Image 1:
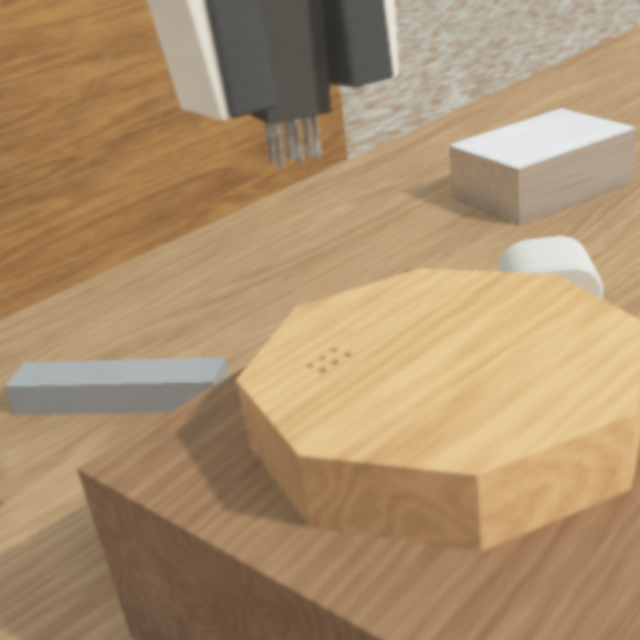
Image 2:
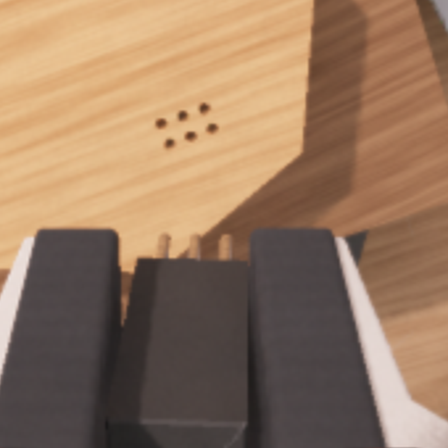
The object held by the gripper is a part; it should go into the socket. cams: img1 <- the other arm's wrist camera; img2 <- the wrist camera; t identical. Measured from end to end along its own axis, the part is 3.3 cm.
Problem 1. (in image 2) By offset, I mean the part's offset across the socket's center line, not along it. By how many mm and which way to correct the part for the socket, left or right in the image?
0.9 mm left
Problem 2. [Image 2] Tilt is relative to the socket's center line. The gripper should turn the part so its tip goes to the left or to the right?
So the tip goes to the left.
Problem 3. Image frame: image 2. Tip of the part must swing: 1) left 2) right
1
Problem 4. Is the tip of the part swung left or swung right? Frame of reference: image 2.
It's swung right.
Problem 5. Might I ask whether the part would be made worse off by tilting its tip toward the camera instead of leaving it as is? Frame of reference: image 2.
Yes
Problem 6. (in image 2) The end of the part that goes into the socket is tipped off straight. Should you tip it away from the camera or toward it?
away
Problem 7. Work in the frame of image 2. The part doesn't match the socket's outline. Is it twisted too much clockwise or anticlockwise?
clockwise
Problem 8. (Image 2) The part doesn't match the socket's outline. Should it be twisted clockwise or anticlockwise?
anticlockwise
